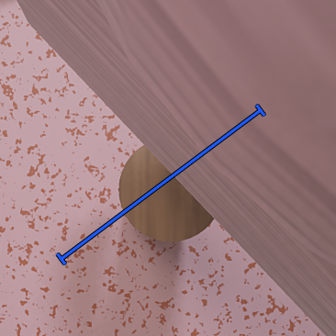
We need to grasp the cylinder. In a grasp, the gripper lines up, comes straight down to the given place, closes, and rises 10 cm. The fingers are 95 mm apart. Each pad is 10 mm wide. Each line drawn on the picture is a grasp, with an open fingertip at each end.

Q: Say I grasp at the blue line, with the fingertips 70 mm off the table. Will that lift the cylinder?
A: Yes
